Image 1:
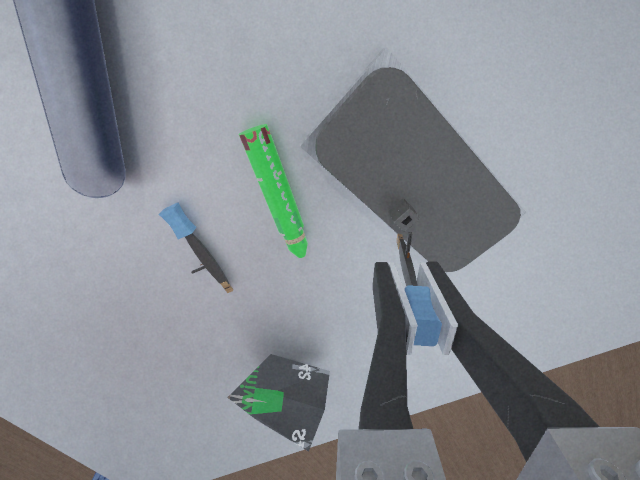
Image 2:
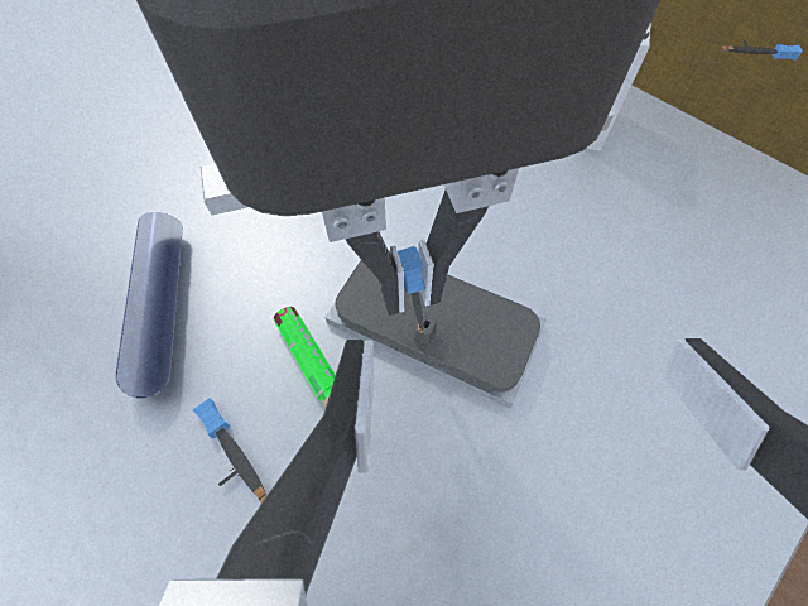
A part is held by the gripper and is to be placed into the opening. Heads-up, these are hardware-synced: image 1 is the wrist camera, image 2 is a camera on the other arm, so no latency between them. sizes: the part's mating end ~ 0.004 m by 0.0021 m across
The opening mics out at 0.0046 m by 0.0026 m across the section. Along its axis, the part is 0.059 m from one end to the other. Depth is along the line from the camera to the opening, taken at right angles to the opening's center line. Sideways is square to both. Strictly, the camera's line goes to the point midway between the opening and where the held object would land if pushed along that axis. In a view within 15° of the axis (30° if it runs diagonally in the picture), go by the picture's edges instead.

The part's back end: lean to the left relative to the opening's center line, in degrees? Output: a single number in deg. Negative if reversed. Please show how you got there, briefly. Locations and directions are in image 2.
Tip at [421, 329]
50 mm back along its center line: [411, 272]
If it were straight, that would be at [425, 270]
The difference has a component of 14.3 px to the left
At about 2.61 px/mm, that's 14.3 / 2.61 = 5.5 mm
Its back end leans asin(5.5 / 50) = 6° that way, so its tip points to the right
Answer: 6
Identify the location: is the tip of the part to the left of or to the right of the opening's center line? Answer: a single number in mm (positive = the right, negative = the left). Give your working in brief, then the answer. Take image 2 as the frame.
Tip at [421, 329], opening at [426, 324]
Gap along the axis ≈ 6.3 mm
Pushed straight in, it lands at [420, 335]
Its miss has a component of 4.6 px to the left
Scale that way ≈ 2.03 px/mm
Offset = 4.6 / 2.03 = 2.3 mm
Answer: -2.3
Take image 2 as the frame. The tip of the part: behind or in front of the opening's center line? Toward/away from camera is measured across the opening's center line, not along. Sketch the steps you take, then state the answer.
Image 2: tip at [421, 329], opening at [426, 324]
Image 1: tip at [399, 237], opening at [407, 220]
Let g be the gap along the axis, d the offset away from image 2's camera, and s the offset to the right in image 2
s ≈ -2.3 mm
In image 2 it looks -2.7 mm out along the axis: 0.46 g + 0.89 d + 0.01 s = -2.7
In image 1 it looks 4.7 mm out along the axis: 0.5 g - 0.49 d + 0.71 s = 4.7
Solving: g = 6.5 mm, d = -6.3 mm
Answer: in front
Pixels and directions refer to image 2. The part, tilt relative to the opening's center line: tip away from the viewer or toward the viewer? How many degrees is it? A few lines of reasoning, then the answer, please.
Tip at [421, 329]
50 mm back along its center line: [411, 272]
If it were straight, that would be at [425, 270]
The difference has a component of 2.4 px toward the viewer
At about 2.17 px/mm, that's 2.4 / 2.17 = 1.1 mm
Its back end leans asin(1.1 / 50) = 1° that way, so its tip points away from the viewer
Answer: 1° away
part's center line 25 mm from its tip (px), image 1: [407, 267]
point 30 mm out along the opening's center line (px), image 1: [427, 255]
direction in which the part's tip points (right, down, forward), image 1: [0.09, -0.47, 0.88]
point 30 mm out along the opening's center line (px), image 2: [429, 293]
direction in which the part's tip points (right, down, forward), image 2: [0.11, 0.48, 0.87]
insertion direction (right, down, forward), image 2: [0.00, 0.49, 0.87]
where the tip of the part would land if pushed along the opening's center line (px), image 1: [396, 230]
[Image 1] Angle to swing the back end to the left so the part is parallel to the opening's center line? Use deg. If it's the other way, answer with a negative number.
-5
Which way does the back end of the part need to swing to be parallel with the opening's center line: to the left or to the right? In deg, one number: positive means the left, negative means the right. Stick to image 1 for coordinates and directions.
-5
